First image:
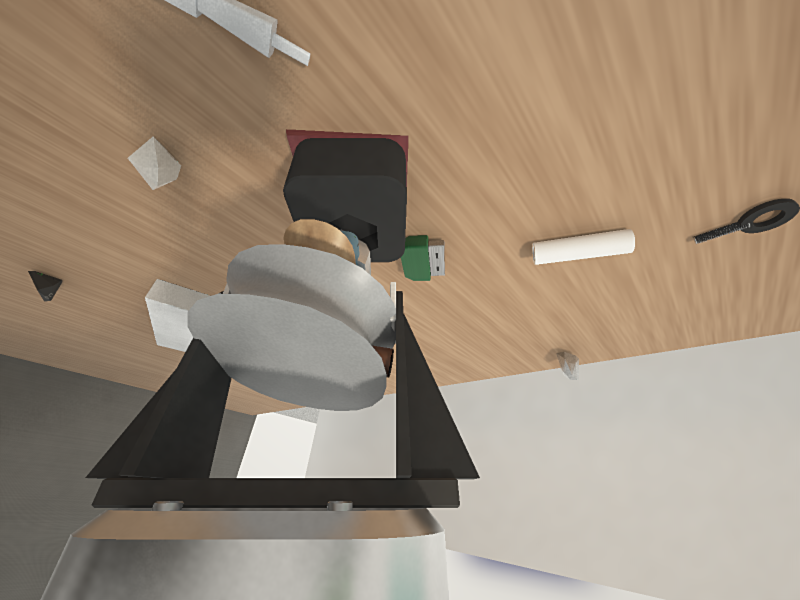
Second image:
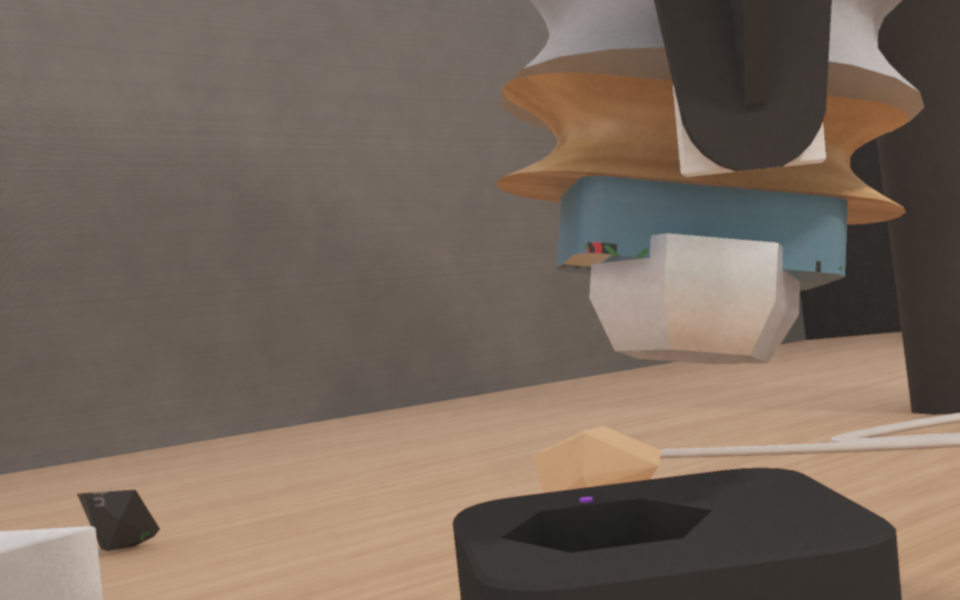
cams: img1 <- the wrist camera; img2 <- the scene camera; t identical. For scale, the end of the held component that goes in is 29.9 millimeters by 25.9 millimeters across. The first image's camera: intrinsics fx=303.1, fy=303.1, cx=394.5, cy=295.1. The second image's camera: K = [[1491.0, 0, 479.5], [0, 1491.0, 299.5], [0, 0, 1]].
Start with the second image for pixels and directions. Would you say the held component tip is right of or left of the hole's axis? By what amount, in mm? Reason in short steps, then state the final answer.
Leading end at (692, 357), hole at (607, 523)
Gap along the axis ≈ 22.0 mm
Pushed straight in, it lands at (706, 511)
Its miss has a component of 99.8 px right
Scale that way ≈ 7.18 px/mm
Offset = 99.8 / 7.18 = 13.9 mm
Final answer: right, 13.9 mm

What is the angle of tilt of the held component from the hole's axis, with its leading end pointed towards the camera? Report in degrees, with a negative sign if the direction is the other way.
+12

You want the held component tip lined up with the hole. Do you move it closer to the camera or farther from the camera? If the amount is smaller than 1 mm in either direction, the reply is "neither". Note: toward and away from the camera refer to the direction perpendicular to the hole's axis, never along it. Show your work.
The second image: leading end at (692, 357), hole at (607, 523)
The first image: leading end at (344, 251), hole at (351, 237)
Let g be the gap along the axis, d the offset away from the second image's camera, and s the offset to the right in the second image
s ≈ 13.9 mm
In the second image it looks 21.8 mm out along the axis: 0.97 g + 0.23 d - 0.01 s = 21.8
In the first image it looks -2.2 mm across the axis (right is positive): -1.0 d + 0.02 s = -2.2
Solving: g = 22.0 mm, d = 2.5 mm
Final answer: closer

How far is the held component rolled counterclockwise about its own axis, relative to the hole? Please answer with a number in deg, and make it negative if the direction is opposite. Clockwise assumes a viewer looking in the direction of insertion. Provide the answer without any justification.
0
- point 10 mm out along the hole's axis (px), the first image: (349, 252)
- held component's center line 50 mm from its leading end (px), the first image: (297, 351)
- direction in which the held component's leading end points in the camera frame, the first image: [0.17, -0.70, 0.69]
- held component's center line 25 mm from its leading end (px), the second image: (701, 180)
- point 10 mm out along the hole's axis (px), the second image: (600, 453)
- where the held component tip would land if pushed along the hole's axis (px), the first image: (348, 215)
